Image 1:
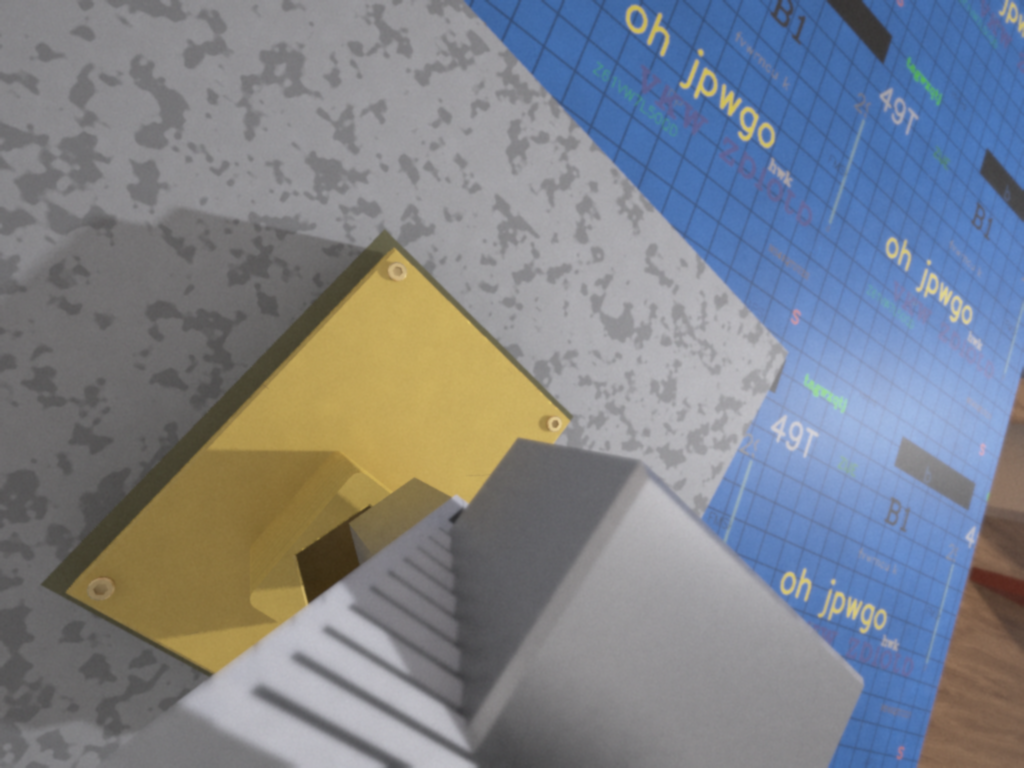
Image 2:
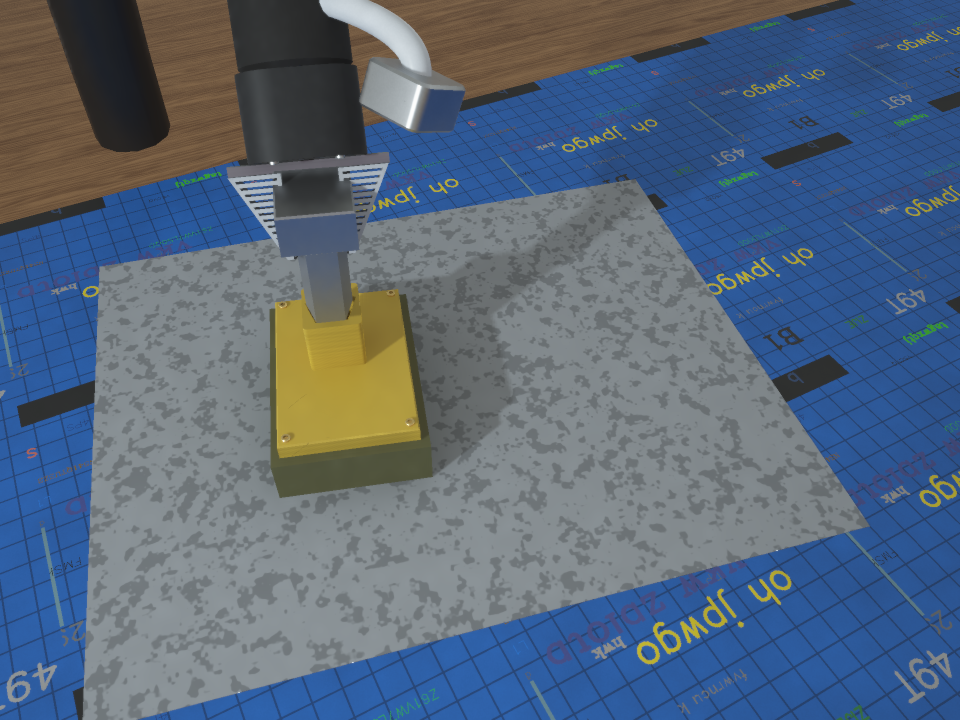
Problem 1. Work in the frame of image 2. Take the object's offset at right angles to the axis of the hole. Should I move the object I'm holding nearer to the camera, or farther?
I should move it farther.
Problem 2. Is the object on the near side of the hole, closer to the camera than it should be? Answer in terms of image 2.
Yes
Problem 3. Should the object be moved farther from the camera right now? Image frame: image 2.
Yes
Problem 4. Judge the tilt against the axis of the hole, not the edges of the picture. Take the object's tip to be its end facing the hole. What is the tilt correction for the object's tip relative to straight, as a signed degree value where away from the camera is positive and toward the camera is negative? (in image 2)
-2°
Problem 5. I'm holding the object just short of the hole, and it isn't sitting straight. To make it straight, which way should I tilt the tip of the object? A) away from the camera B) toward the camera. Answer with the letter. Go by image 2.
B
